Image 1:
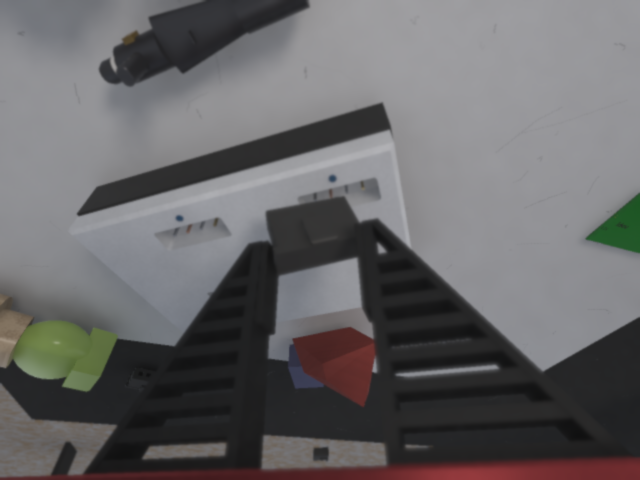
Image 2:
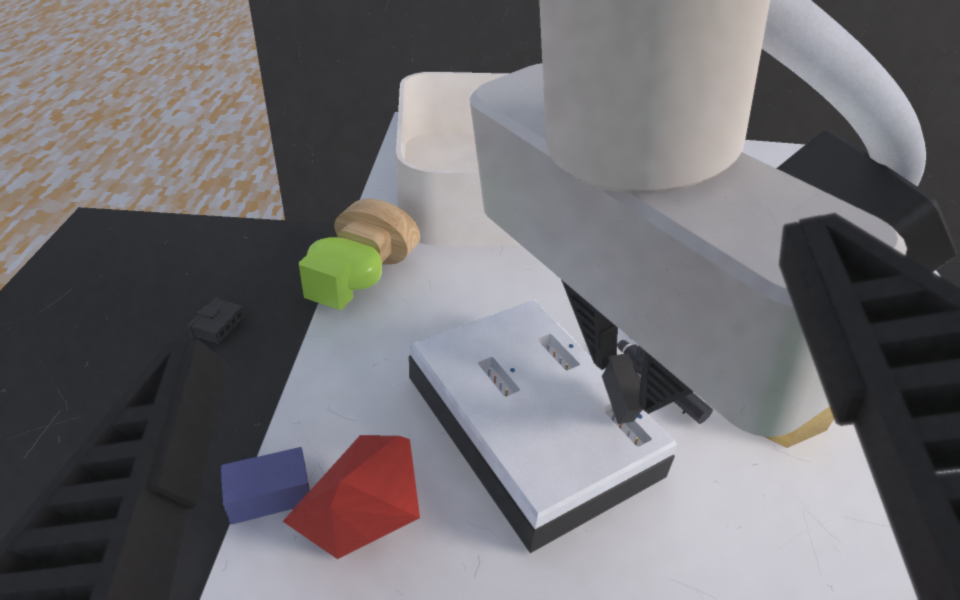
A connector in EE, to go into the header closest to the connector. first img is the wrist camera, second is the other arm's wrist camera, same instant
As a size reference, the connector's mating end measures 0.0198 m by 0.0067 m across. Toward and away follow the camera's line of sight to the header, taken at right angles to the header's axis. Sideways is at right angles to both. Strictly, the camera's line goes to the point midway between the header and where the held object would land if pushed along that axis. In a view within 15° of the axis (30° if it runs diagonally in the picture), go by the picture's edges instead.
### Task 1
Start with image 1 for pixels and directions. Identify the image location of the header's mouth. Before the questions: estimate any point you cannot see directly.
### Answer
(339, 198)

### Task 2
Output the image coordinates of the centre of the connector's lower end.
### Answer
(306, 212)

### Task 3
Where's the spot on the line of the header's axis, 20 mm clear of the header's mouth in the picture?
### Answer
(344, 257)

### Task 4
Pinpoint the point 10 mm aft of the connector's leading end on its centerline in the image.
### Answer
(318, 241)

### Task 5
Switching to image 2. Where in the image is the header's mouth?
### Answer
(626, 423)

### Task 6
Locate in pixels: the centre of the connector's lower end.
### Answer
(617, 398)

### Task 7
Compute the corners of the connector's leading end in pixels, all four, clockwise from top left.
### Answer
(600, 375), (617, 372), (634, 421), (617, 424)

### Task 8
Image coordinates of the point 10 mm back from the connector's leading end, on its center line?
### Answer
(625, 386)

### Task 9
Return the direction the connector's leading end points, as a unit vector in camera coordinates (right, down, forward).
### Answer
[-0.09, 0.54, 0.84]

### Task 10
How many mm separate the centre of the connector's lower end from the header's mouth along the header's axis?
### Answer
4.5 mm

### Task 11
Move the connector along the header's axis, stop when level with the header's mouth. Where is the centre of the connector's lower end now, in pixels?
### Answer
(615, 406)

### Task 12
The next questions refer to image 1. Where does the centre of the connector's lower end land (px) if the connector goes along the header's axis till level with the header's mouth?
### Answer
(306, 201)

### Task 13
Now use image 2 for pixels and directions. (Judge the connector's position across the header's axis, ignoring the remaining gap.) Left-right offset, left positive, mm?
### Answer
5.5 mm

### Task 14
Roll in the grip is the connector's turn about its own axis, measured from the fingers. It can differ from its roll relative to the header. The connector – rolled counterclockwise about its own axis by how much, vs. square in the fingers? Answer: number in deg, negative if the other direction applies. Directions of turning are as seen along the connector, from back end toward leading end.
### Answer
-19

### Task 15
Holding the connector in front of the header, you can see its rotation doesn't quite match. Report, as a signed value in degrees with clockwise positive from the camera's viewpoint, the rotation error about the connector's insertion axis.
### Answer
+18 degrees

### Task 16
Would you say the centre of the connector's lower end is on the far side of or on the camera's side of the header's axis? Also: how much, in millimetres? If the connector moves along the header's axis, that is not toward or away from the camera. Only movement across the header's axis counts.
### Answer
far side, 6.4 mm

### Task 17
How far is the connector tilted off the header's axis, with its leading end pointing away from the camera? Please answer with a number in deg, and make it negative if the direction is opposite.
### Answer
15
